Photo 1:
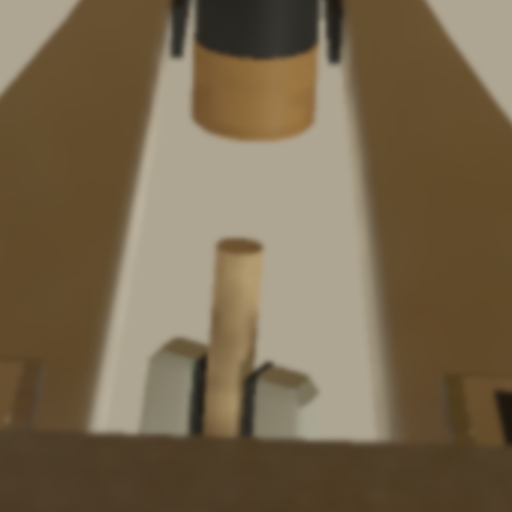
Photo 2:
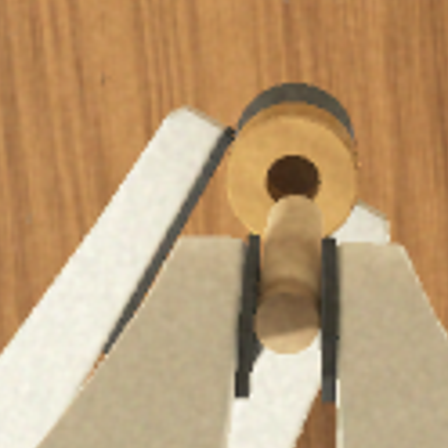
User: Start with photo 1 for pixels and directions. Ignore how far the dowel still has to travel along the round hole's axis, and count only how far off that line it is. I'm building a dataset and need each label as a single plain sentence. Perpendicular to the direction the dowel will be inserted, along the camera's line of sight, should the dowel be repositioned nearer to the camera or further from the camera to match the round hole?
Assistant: It should be repositioned further from the camera.
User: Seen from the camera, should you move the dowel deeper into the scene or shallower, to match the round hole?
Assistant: Deeper
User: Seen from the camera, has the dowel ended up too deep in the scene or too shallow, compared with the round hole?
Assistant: Too shallow
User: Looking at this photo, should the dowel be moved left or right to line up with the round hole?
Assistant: It should be moved right.
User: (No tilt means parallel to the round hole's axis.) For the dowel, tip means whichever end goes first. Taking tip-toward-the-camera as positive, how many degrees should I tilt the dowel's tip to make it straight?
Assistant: 6 degrees
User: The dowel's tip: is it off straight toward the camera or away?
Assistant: Away, by 6°.
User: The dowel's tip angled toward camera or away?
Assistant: away
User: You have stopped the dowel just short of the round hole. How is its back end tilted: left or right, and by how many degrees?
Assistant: Left, 2°
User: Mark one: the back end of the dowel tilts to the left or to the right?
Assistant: left
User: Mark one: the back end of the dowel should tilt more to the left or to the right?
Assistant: right
